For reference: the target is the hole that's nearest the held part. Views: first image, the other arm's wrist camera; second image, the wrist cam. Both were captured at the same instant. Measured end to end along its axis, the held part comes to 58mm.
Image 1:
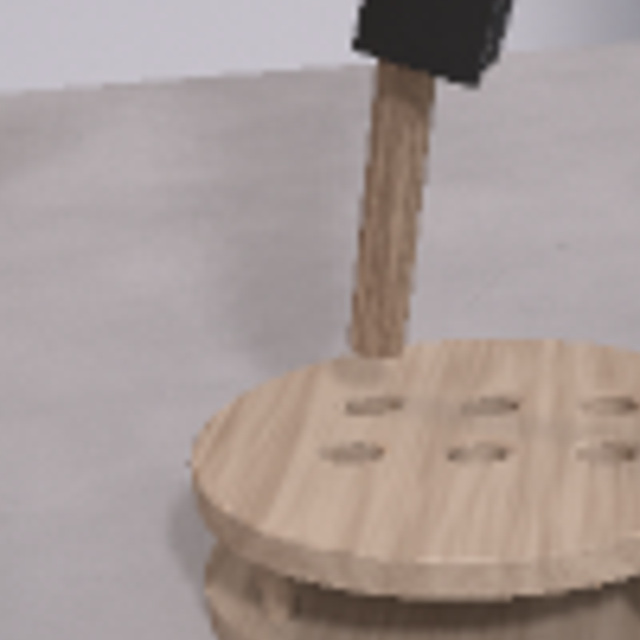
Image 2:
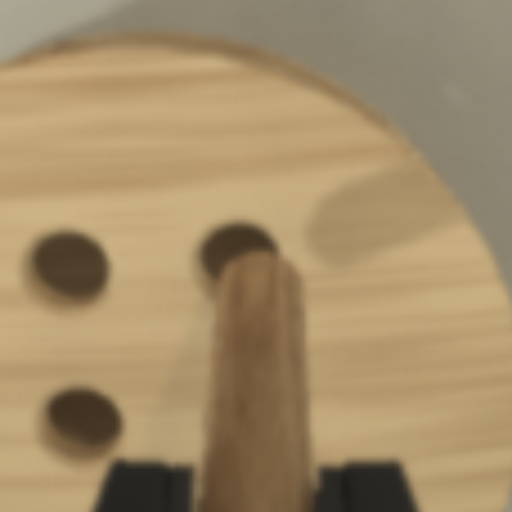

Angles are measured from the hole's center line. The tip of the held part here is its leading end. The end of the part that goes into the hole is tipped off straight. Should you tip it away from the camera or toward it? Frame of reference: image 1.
toward

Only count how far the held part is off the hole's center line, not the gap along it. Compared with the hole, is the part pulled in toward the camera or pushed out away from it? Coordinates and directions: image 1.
Pushed out

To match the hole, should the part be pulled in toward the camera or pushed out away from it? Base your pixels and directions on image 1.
Pulled in

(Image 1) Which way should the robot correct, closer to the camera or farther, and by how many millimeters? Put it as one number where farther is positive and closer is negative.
-1.9 mm

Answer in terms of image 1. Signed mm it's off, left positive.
-1.4 mm

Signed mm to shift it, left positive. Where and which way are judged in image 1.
1.4 mm

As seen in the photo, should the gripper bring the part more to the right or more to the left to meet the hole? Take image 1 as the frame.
It should bring it more to the left.

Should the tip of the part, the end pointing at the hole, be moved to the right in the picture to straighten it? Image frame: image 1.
Yes

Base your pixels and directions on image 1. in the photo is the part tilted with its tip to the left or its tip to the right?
left
